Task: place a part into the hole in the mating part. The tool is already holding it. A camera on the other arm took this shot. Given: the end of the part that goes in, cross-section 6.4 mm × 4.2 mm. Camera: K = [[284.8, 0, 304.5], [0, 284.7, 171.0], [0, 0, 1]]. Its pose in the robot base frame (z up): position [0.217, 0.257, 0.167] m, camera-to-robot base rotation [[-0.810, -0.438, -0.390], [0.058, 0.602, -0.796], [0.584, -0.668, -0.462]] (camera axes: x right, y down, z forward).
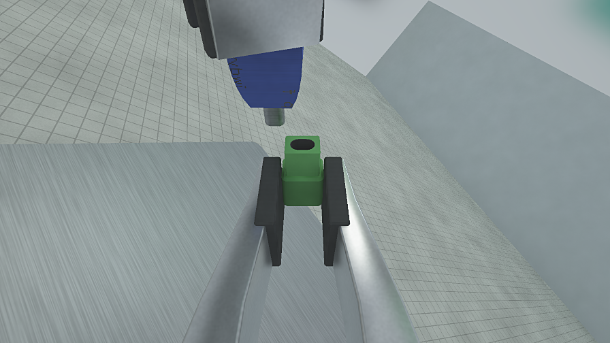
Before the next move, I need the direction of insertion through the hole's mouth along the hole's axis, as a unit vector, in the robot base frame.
[-0.59, -0.13, -0.80]
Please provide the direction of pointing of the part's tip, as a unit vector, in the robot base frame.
[-0.58, -0.18, -0.79]
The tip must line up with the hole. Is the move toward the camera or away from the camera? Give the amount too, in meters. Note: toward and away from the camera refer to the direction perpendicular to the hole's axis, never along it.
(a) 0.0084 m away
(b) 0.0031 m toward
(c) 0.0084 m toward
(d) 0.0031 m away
c
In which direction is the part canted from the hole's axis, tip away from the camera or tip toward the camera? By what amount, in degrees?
Away, 3 deg
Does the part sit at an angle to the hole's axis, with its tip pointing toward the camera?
No
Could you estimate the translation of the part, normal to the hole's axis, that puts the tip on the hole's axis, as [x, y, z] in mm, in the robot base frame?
[-7.3, 8.2, 4.1]
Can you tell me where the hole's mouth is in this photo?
[302, 144]
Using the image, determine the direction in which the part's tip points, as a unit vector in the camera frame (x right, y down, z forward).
[0.00, 0.67, 0.74]
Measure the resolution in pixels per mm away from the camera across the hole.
2.1
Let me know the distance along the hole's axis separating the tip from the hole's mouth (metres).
0.0028 m
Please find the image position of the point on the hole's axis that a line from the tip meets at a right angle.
[302, 137]
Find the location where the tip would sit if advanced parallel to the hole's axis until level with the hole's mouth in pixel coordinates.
[275, 129]
